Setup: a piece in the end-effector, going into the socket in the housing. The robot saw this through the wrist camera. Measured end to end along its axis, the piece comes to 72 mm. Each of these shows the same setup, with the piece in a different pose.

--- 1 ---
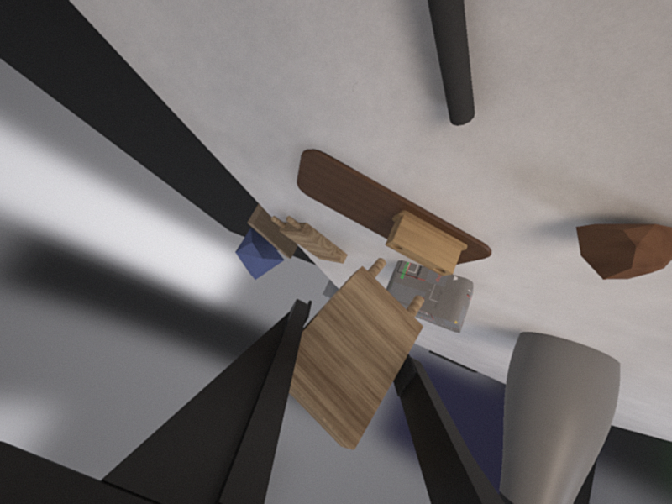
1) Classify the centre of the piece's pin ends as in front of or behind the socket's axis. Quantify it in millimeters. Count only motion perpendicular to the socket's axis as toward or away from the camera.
In front, 4 mm
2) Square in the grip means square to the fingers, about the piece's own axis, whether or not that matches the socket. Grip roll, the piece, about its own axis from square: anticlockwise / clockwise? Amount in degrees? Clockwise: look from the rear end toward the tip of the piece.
Clockwise, 3°
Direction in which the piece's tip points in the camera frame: [0.58, -0.55, 0.59]
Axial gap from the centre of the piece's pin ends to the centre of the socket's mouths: 14 mm

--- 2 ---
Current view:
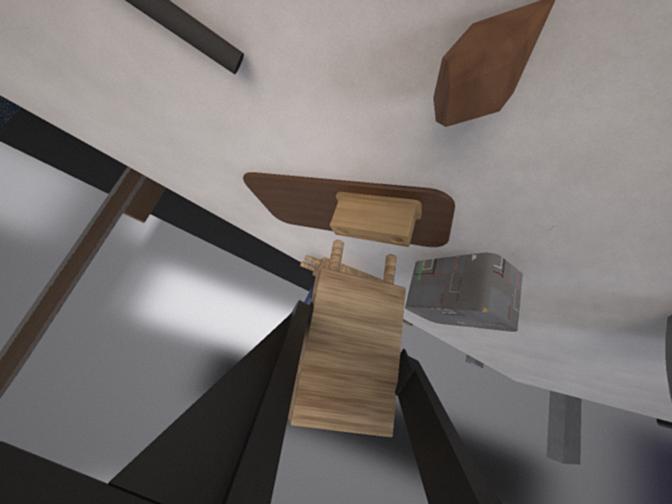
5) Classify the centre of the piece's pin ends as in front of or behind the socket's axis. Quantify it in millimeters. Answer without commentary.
Behind, 2 mm
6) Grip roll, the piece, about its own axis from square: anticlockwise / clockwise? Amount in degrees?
Clockwise, 1°
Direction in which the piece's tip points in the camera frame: [0.17, -0.93, 0.32]
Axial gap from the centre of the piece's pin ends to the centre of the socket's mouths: 6 mm

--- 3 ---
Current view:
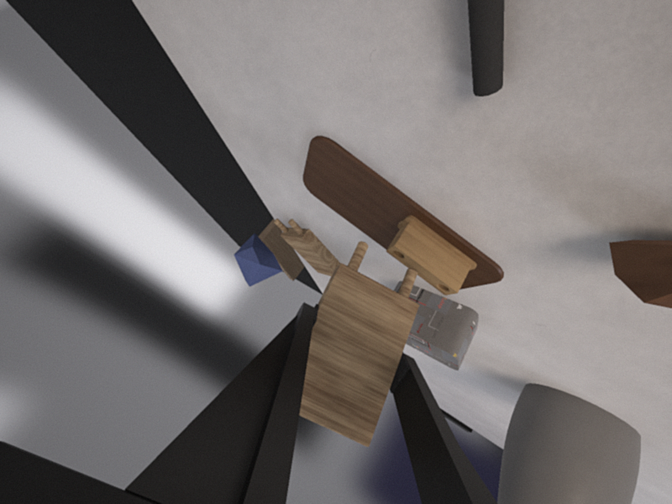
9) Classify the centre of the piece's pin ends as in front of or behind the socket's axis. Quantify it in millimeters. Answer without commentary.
In front, 5 mm
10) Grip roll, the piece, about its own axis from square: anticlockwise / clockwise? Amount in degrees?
Anticlockwise, 1°
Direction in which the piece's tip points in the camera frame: [0.42, -0.85, 0.32]
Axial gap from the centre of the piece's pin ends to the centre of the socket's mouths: 4 mm

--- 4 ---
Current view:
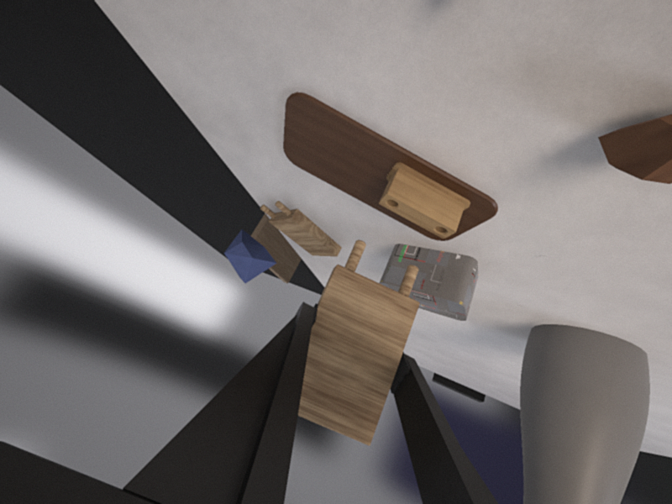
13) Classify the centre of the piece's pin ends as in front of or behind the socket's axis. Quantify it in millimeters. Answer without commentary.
Behind, 2 mm
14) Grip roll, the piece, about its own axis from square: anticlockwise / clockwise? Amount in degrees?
Anticlockwise, 3°
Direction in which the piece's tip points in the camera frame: [0.40, -0.88, 0.24]
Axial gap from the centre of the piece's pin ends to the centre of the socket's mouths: 22 mm

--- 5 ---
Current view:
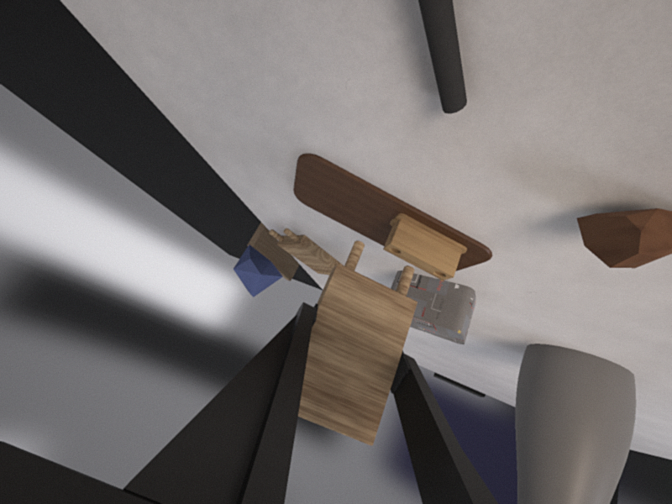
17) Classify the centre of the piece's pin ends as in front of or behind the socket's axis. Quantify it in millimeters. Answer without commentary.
In front, 16 mm
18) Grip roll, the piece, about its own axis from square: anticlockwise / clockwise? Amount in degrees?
0°
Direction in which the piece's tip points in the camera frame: [0.38, -0.87, 0.32]
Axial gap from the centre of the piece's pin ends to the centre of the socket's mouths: 9 mm

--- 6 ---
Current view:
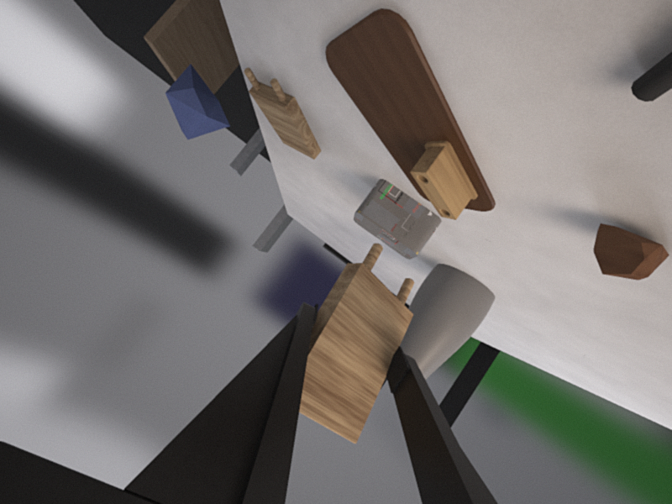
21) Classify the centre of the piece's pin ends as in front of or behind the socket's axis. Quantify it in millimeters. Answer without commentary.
In front, 5 mm
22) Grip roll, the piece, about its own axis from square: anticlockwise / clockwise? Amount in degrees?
Clockwise, 23°
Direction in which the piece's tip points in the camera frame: [0.49, -0.77, 0.40]
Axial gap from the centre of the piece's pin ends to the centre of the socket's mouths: 40 mm

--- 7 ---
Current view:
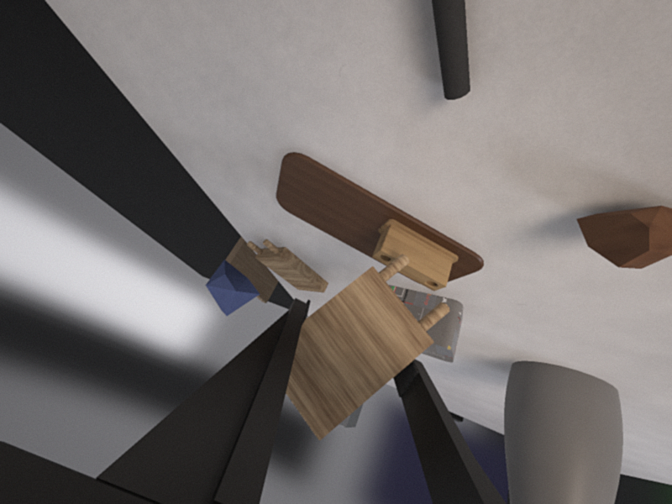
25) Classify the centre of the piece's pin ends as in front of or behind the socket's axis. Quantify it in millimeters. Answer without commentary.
In front, 10 mm
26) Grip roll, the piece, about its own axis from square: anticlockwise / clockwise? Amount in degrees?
Anticlockwise, 11°
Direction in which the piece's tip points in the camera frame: [0.79, -0.60, 0.12]
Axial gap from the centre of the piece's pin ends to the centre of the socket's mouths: 7 mm

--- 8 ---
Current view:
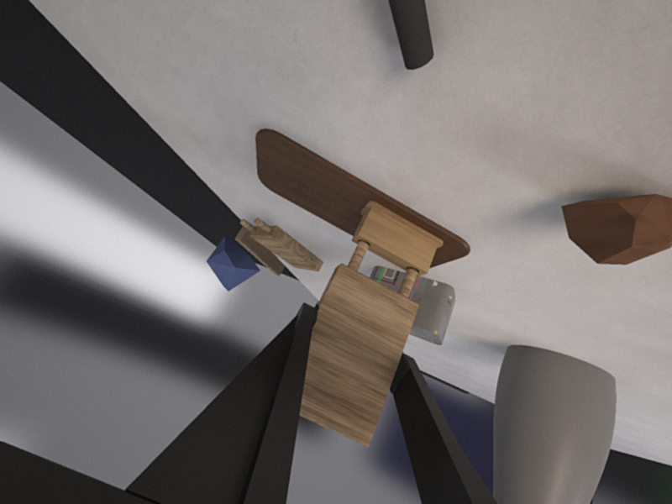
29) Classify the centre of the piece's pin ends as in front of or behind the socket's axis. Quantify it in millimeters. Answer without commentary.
0 mm
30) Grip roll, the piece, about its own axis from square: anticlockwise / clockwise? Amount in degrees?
0°
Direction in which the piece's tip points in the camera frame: [0.42, -0.85, 0.32]
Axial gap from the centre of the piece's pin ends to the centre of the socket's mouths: 0 mm
